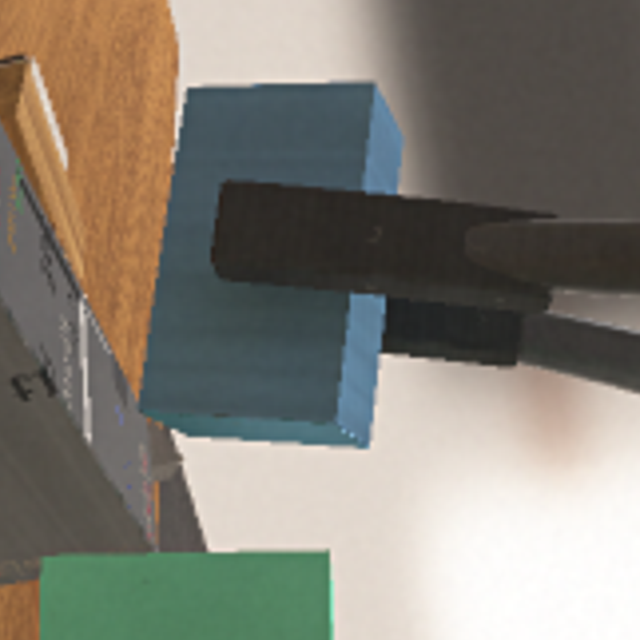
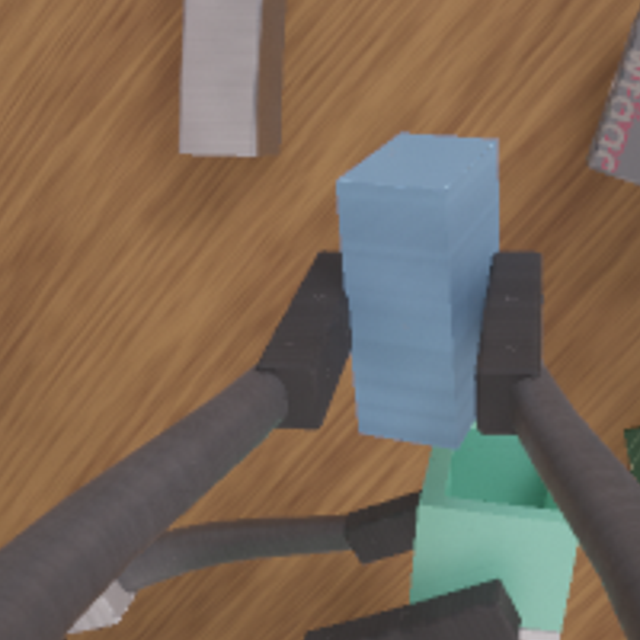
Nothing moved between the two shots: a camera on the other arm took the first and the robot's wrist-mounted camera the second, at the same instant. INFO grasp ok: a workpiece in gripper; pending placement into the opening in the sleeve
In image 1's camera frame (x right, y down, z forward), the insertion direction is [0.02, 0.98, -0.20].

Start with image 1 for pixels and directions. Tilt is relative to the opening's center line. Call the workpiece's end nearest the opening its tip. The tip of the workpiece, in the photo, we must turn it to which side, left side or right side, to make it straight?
right
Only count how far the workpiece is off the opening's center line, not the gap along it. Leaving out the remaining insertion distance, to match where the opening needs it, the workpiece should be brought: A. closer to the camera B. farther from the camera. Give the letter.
B
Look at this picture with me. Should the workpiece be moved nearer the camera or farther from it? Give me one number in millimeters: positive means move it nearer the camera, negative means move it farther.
-12.7 mm
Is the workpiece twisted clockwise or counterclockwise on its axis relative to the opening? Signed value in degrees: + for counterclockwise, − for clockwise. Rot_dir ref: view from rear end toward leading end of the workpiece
-14
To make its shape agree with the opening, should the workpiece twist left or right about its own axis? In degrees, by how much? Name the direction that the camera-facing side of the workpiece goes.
14° right
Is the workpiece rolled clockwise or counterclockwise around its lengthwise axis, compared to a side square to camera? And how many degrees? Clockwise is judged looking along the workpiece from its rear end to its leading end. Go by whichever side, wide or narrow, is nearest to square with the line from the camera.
20° clockwise
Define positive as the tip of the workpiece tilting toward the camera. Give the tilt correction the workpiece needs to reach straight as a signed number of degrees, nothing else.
9
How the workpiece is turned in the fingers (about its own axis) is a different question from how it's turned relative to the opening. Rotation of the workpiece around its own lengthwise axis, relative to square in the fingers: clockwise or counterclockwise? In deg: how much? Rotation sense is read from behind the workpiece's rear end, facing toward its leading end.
14° clockwise
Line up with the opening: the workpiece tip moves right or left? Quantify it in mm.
6.7 mm left
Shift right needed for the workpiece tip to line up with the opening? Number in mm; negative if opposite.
-6.7
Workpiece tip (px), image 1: [256, 430]
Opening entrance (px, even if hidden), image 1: [197, 573]
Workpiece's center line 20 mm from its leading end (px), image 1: [278, 258]
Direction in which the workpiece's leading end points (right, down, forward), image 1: [-0.11, 0.99, -0.06]
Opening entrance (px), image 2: [503, 465]
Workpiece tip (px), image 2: [434, 402]
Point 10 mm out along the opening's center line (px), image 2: [511, 411]
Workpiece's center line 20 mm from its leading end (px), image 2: [427, 282]
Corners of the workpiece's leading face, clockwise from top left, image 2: [414, 360], [502, 373], [457, 450], [359, 433]
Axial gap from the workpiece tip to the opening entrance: 13.6 mm
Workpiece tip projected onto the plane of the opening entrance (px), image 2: [426, 479]
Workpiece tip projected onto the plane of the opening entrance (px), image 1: [256, 551]
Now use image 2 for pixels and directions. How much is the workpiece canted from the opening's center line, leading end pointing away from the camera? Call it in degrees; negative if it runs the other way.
8
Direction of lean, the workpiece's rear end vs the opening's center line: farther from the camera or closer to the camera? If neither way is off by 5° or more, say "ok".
Closer
